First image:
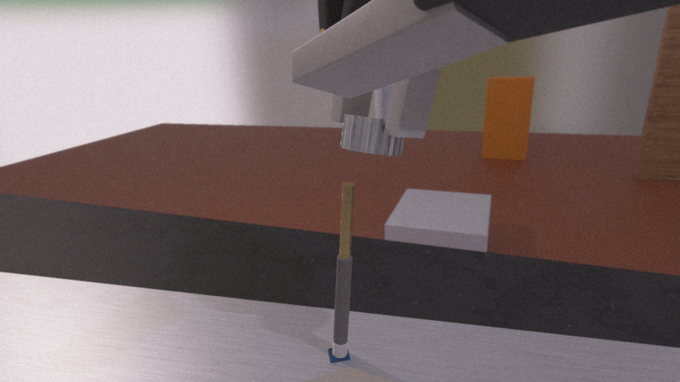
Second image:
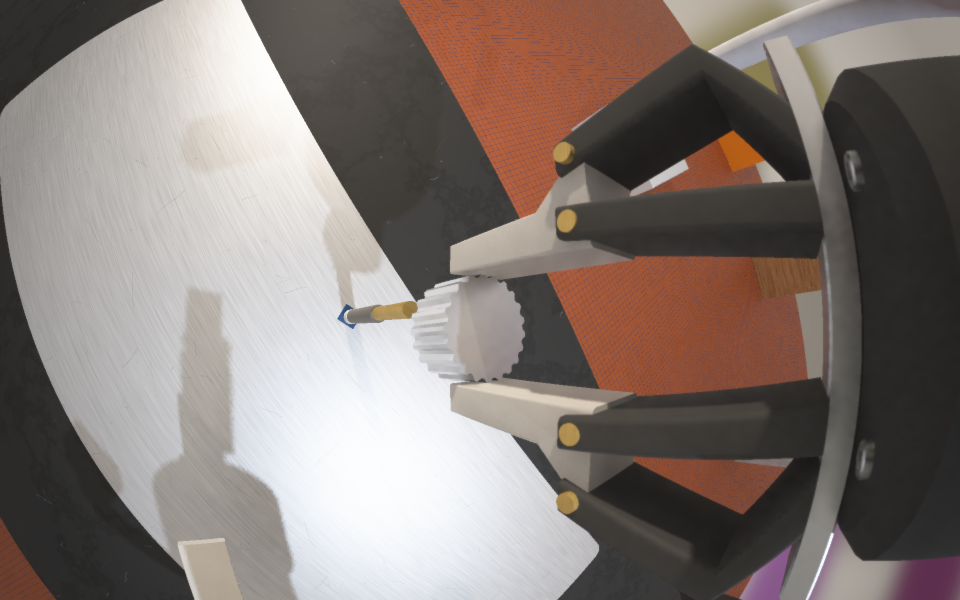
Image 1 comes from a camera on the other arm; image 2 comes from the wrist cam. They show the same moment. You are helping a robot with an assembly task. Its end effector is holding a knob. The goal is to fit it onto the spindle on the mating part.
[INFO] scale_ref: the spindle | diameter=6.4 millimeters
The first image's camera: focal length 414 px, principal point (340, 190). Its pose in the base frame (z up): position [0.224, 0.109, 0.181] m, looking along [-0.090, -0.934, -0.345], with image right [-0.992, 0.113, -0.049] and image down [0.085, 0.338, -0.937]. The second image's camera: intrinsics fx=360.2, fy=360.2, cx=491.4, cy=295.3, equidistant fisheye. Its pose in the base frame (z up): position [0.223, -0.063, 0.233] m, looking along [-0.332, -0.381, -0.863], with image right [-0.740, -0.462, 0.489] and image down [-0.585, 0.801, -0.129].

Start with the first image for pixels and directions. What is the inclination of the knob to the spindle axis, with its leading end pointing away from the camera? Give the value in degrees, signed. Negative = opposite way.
-10
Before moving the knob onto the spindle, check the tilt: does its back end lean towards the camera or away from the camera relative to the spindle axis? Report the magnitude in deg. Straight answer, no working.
Away, 10°
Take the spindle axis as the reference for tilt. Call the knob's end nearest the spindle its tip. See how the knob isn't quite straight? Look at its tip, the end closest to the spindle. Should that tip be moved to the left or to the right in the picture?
Right
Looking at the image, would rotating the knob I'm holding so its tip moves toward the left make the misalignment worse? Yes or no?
Yes
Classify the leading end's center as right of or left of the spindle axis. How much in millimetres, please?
Right, 10.4 mm
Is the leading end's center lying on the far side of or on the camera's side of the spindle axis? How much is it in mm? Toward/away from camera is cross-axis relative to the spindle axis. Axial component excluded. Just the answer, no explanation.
Camera's side, 0.2 mm
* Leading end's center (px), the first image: (370, 151)
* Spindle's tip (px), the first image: (348, 184)
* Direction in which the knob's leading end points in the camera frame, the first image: [-0.13, 0.98, 0.17]
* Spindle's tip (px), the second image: (410, 309)
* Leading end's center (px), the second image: (452, 330)
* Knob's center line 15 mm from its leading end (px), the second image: (484, 327)
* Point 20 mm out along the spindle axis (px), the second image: (434, 306)
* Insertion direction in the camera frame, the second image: [-0.56, 0.08, 0.83]
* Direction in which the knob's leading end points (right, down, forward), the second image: [-0.69, 0.13, 0.71]
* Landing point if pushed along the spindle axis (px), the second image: (429, 330)
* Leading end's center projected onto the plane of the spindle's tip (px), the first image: (368, 185)
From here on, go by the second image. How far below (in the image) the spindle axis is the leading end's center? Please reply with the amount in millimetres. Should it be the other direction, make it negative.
7.8
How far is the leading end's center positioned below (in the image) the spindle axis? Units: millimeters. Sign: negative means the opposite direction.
7.8
